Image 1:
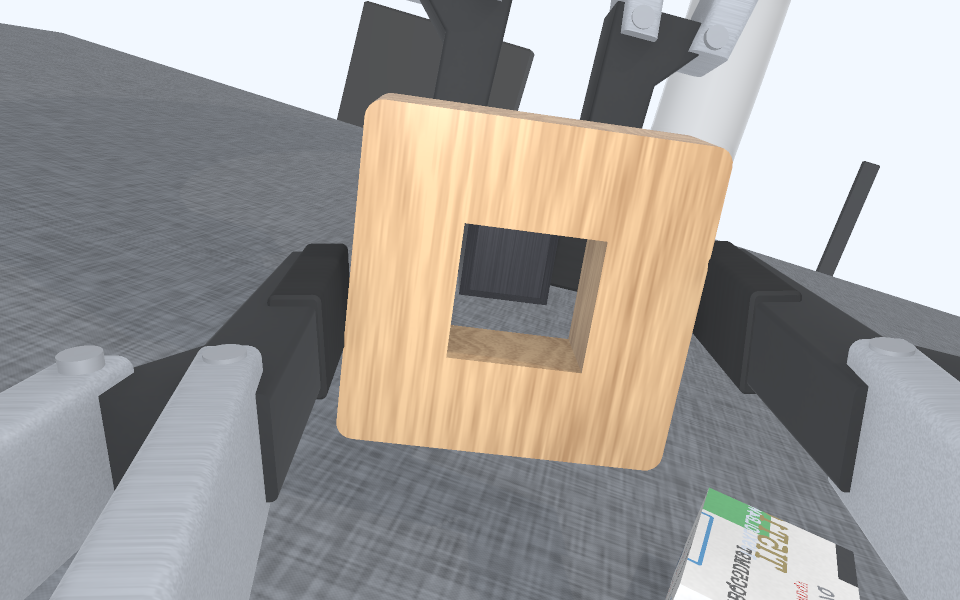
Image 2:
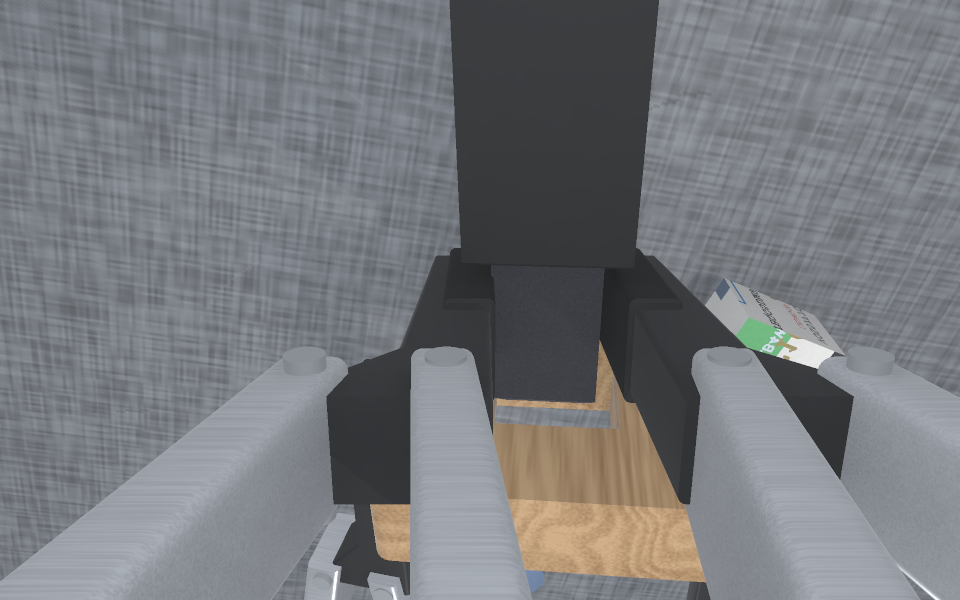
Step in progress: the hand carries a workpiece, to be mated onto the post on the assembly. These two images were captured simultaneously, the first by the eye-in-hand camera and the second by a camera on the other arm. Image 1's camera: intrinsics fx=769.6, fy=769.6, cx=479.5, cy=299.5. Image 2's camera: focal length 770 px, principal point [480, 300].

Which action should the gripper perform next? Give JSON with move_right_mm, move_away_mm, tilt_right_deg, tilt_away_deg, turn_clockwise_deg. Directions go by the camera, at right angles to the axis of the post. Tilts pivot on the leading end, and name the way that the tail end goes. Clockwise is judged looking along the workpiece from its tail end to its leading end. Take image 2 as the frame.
{"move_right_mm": -1.4, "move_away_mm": -1.6, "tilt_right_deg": 0, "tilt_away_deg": 0, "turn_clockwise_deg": 0}
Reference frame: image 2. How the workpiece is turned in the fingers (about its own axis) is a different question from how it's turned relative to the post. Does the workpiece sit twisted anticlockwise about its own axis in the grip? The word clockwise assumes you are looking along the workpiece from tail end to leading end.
No
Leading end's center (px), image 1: [517, 273]
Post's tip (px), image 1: [510, 260]
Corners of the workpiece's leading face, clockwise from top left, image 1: [376, 90], [704, 137], [638, 429], [347, 396]
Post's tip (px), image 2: [545, 377]
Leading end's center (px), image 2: [553, 382]
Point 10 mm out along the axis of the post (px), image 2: [544, 419]
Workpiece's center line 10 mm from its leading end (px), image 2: [552, 424]
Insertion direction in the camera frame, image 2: [-0.03, -0.84, -0.54]
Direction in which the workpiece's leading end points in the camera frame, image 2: [-0.03, -0.84, -0.54]
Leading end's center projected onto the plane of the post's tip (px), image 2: [553, 371]
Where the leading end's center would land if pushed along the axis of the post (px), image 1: [516, 269]
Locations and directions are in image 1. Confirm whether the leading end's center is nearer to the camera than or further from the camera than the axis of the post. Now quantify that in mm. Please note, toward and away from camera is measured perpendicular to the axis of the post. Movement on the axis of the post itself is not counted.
2 mm further
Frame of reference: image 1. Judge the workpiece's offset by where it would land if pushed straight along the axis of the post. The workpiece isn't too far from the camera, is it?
Yes, it is.
